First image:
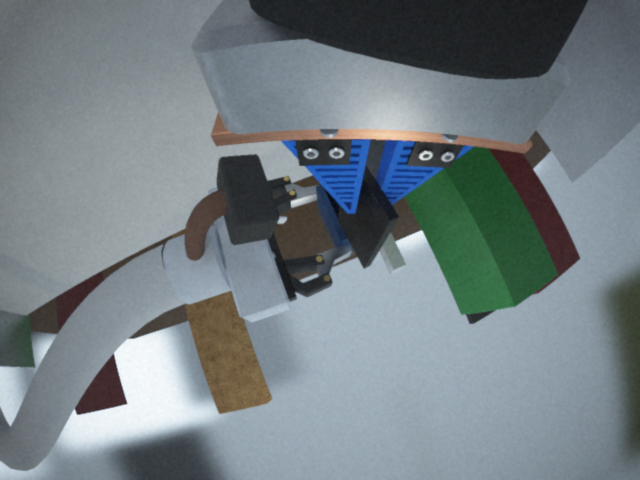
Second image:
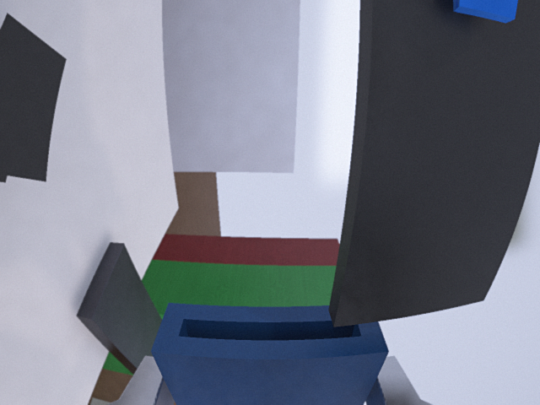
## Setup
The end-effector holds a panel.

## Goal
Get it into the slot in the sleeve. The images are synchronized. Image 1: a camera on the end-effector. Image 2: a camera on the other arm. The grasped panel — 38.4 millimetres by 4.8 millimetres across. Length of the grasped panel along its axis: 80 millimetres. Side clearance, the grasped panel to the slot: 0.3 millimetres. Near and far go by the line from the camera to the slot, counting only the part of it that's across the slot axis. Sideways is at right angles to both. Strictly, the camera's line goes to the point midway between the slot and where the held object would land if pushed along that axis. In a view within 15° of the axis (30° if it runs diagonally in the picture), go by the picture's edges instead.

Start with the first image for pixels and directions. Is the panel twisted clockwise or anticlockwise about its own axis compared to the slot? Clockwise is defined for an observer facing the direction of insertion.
Anticlockwise
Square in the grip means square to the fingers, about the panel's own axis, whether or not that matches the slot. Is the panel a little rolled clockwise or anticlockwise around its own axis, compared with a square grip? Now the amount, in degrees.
Anticlockwise, 25°
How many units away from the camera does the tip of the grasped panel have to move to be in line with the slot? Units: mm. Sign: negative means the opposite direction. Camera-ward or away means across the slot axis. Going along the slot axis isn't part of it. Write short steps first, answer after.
The first image: tip at [353, 243], slot at [337, 208]
The second image: tip at [415, 307], slot at [269, 331]
Let g be the gap along the axis, d the offset away from the first image's camera, and s the offset to the right in the first image
s ≈ 15.0 mm
In the first image it looks -22.8 mm out along the axis: 0.45 g + 0.89 d - 0.07 s = -22.8
In the second image it looks 2.9 mm out along the axis: 0.65 g + 0.39 d + 0.66 s = 2.9
Solving: g = 5.6 mm, d = -27.3 mm
=> 27.3
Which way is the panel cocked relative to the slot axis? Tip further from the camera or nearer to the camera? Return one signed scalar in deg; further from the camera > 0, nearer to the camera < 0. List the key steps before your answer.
If it were straight, the panel would be seen about 20° from end-on
It's seen about 20° from end-on
Its back end leans 20 - 20 = 0°
=> 0
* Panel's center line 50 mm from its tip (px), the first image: [362, 211]
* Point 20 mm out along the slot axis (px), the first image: [337, 195]
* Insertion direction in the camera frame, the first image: [0.02, 0.35, 0.94]
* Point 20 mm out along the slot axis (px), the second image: [269, 255]
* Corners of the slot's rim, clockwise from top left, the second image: [183, 318], [356, 318], [361, 336], [178, 336]
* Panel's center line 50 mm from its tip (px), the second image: [473, 57]
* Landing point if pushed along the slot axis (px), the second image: [407, 325]
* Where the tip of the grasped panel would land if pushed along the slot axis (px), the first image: [353, 245]
